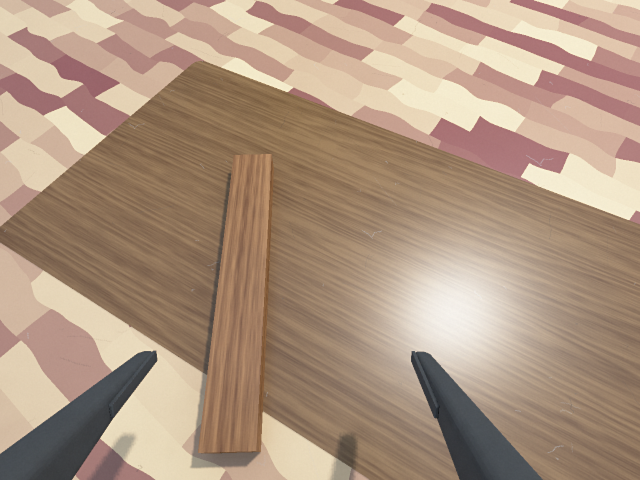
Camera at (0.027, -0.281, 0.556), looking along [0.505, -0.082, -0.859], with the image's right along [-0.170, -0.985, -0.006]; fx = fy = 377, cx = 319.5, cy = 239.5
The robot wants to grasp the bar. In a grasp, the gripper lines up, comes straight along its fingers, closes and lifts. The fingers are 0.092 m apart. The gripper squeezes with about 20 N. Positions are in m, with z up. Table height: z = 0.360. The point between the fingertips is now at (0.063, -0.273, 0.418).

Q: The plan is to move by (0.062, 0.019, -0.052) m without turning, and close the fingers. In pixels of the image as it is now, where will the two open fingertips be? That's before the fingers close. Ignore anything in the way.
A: (163, 273) and (327, 273)

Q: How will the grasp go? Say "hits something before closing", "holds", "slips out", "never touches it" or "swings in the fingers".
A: holds

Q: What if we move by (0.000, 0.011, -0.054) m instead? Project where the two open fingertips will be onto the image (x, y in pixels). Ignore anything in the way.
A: (176, 387) and (366, 387)

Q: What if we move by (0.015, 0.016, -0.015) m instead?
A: (132, 334) and (355, 334)
